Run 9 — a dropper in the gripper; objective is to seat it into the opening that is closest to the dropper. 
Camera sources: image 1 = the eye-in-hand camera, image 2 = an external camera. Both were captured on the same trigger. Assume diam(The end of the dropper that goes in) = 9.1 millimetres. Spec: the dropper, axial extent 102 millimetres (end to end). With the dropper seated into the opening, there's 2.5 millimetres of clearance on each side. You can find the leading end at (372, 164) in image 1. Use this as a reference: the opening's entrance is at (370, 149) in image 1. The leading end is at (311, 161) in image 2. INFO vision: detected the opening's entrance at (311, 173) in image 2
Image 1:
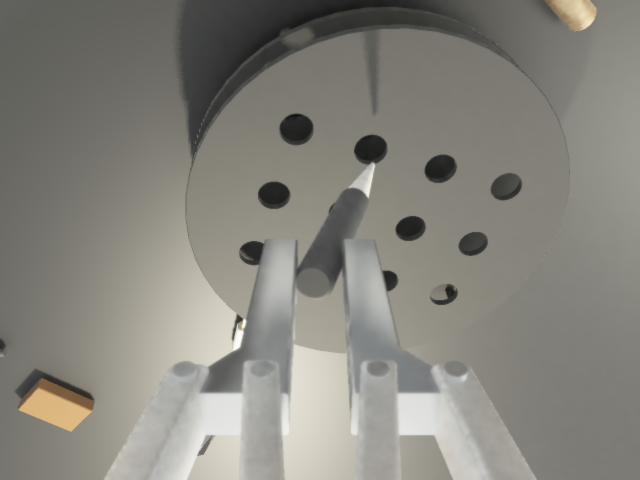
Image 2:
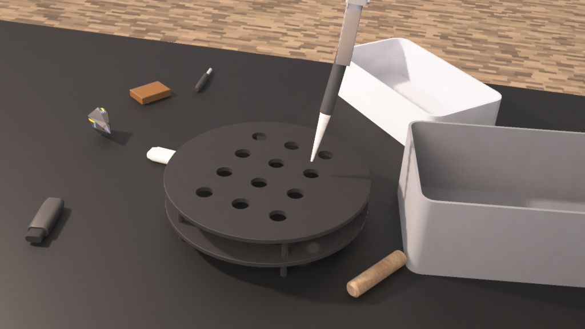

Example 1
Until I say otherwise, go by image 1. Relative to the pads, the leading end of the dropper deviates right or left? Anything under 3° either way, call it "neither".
right
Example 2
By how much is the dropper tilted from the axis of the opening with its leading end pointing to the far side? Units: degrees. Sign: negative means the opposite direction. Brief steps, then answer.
Leading end at (372, 164)
50 mm back along its center line: (349, 209)
If it were straight, that would be at (393, 236)
The difference has a component of 32.8 px to the near side
At about 2.42 px/mm, that's 32.8 / 2.42 = 13.6 mm
Its back end leans asin(13.6 / 50) = 16° that way, so its leading end points to the far side
=> 16
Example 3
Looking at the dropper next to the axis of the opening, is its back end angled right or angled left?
left
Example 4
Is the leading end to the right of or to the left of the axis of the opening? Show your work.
Leading end at (372, 164), opening at (370, 149)
Gap along the axis ≈ 11.6 mm
Pushed straight in, it lands at (368, 151)
Its miss has a component of 2.6 px left
Scale that way ≈ 2.4 px/mm
Offset = 2.6 / 2.4 = 1.1 mm
=> left
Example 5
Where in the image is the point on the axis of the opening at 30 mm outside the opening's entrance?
(382, 186)
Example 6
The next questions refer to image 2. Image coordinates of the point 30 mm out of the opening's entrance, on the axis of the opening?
(313, 143)
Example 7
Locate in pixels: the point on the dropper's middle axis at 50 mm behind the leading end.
(328, 104)
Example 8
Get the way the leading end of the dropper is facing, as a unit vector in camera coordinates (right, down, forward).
[-0.26, 0.92, 0.28]
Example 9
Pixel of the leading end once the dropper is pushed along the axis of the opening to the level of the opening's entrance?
(310, 172)
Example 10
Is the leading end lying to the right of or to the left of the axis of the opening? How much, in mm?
left, 0.5 mm
